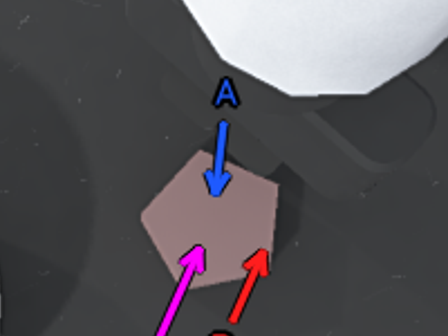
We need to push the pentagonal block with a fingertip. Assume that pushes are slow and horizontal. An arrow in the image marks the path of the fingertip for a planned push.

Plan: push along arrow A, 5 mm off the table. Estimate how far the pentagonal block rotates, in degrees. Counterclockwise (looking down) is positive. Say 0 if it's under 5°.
0
